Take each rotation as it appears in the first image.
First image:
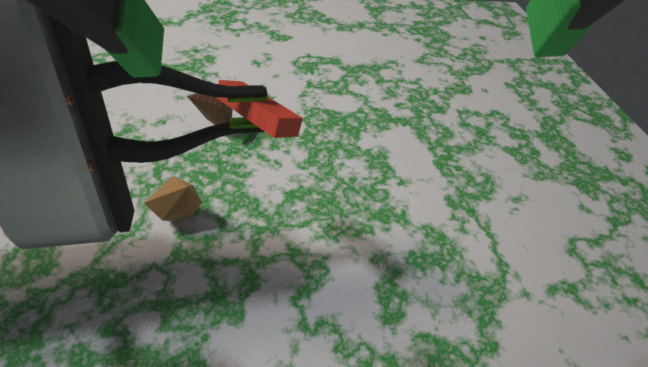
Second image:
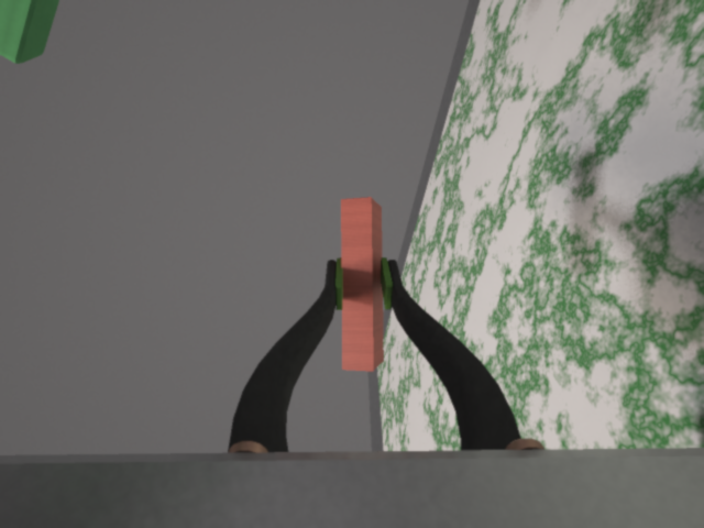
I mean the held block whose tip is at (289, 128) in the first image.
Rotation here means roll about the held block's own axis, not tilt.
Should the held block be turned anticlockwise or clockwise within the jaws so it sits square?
Anticlockwise
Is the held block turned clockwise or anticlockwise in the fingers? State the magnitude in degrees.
Clockwise, 17°
